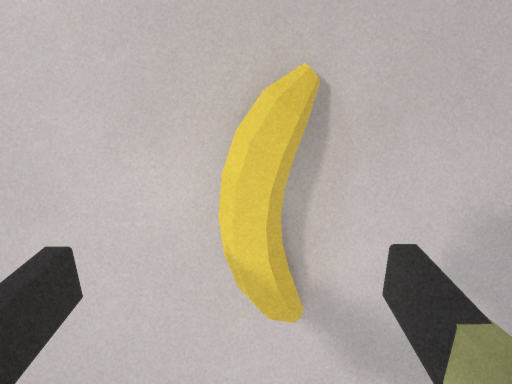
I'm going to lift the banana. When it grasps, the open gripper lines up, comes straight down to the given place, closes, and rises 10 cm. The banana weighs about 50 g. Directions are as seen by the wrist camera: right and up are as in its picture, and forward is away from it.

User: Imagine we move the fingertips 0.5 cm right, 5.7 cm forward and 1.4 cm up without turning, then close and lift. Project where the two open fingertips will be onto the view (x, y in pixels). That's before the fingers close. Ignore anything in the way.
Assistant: (156, 211) and (345, 210)

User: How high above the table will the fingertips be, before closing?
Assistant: 0.9 cm

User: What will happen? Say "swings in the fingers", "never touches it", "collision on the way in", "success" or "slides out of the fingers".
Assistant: success
